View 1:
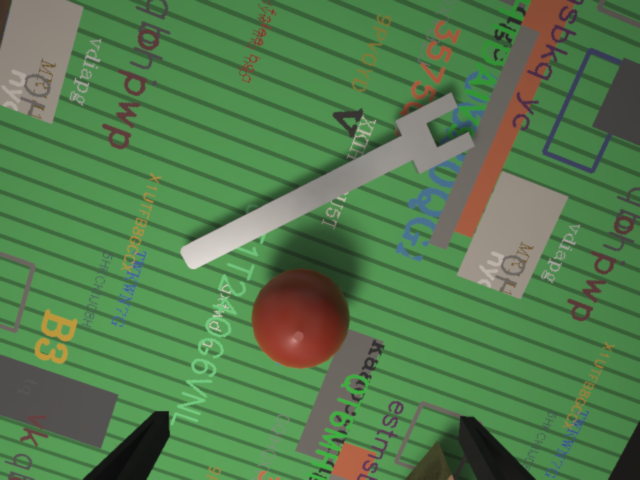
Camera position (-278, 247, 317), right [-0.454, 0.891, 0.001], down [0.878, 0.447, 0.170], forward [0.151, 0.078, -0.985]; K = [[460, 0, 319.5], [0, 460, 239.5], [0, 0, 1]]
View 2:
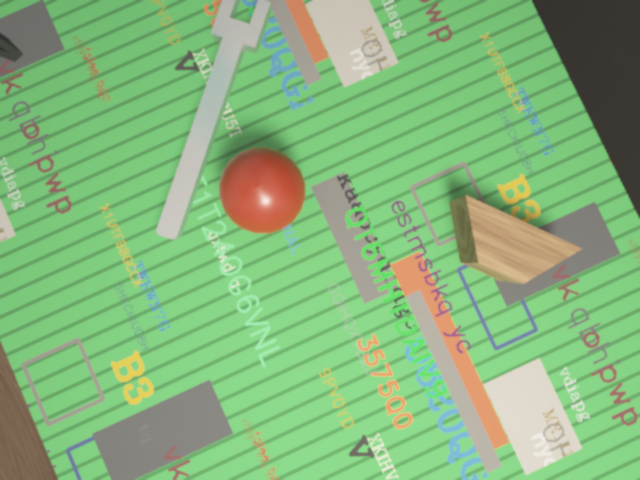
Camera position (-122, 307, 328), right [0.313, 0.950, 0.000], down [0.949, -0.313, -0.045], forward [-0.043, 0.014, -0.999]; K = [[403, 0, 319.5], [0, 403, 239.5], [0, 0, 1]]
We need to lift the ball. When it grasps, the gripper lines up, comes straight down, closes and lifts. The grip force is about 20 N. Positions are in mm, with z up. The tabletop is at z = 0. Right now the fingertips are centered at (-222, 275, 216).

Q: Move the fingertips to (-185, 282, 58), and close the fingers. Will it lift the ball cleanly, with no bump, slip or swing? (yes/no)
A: no

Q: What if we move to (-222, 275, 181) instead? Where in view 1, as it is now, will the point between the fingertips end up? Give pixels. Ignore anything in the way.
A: (315, 362)

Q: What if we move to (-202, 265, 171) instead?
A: (263, 385)

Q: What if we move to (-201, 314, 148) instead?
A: (381, 412)
